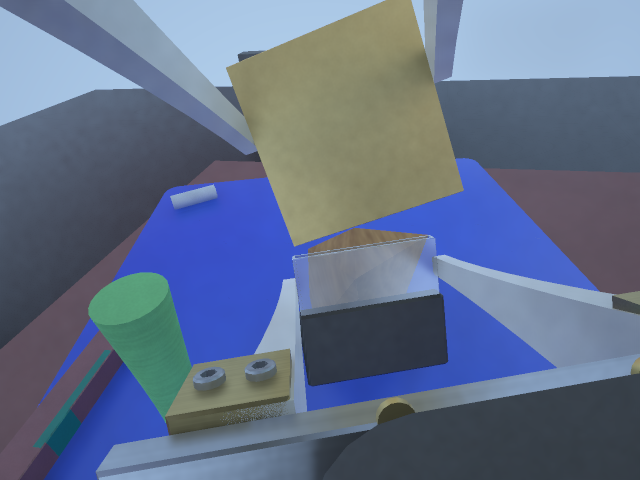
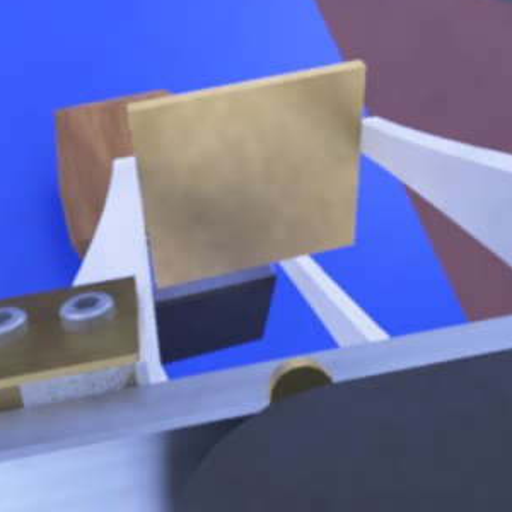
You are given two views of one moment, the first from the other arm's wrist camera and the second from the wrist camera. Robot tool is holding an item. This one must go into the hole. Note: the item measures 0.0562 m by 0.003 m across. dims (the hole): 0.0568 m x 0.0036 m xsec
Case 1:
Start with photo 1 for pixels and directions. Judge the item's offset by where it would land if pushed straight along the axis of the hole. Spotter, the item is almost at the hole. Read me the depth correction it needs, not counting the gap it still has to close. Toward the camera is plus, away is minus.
-33 mm
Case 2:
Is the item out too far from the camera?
No
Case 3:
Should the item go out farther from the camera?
Yes
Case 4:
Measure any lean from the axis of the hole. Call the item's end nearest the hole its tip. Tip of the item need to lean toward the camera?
Yes
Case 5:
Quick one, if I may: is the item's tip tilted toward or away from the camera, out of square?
Away
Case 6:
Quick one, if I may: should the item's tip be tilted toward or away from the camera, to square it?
Toward
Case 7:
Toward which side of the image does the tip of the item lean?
Right
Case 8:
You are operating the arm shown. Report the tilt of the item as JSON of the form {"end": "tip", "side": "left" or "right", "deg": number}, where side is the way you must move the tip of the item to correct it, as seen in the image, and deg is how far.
{"end": "tip", "side": "left", "deg": 12}
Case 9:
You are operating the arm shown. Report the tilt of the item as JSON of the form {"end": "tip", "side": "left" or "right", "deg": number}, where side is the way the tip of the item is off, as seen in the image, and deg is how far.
{"end": "tip", "side": "right", "deg": 12}
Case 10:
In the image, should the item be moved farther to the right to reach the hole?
No
